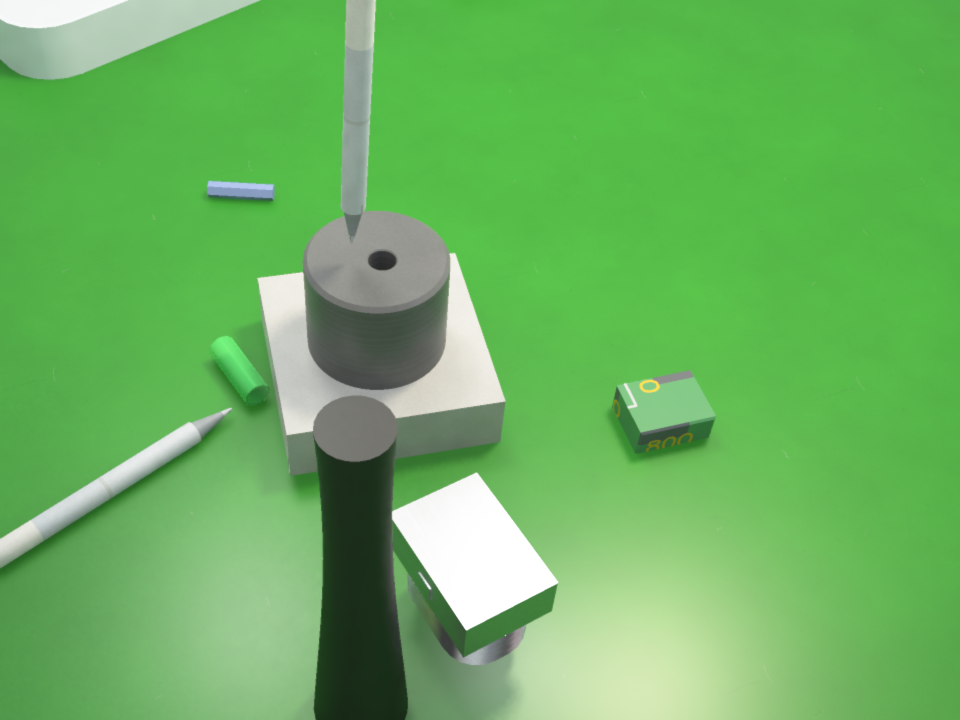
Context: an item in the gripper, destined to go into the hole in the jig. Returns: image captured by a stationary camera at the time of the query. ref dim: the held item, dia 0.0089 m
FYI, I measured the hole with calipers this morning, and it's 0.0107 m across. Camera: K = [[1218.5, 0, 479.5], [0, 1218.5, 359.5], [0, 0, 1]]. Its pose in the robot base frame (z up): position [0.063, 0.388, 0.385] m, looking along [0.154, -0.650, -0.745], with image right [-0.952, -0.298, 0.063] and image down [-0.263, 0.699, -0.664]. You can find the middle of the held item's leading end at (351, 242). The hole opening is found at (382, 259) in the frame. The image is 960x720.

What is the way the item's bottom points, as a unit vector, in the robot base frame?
[0.05, 0.00, -1.00]

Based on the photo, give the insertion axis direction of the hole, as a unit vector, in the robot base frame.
[0.00, 0.00, -1.00]

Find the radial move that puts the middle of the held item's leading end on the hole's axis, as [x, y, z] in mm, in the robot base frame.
[-10.3, -4.2, 0.0]

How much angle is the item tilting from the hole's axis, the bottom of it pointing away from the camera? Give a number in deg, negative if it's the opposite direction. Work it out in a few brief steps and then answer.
Bottom at (351, 242)
50 mm back along its center line: (355, 134)
If it were straight, that would be at (349, 132)
The difference has a component of 1.8 px toward the camera
At about 1.86 px/mm, that's 1.8 / 1.86 = 1.0 mm
Its rear end leans asin(1.0 / 50) = 1° that way, so its bottom points away from the camera
=> 1

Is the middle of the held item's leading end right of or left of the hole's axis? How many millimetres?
left, 11.1 mm

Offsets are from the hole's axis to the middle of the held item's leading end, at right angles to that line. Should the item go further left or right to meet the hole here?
right

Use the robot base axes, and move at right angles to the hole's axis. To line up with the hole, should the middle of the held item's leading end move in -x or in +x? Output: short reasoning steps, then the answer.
Move right ≈ 11.1 mm, along [-0.93, -0.36, 0.00]
Move away from the camera ≈ 0.2 mm, along [0.36, -0.93, 0.00]
x: 11.1 × -0.93 + 0.2 × 0.36 = -10.3 mm
=> -x

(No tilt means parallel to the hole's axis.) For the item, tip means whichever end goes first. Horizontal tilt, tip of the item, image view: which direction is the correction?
Right

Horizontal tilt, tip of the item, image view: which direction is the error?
Left

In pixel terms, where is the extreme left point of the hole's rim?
(367, 259)

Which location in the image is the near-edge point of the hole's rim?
(382, 269)

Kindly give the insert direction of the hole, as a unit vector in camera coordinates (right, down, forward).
[-0.06, 0.66, 0.74]

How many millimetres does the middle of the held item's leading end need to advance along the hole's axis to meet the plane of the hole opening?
8.8 mm

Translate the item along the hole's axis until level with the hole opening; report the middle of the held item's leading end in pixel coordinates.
(352, 260)
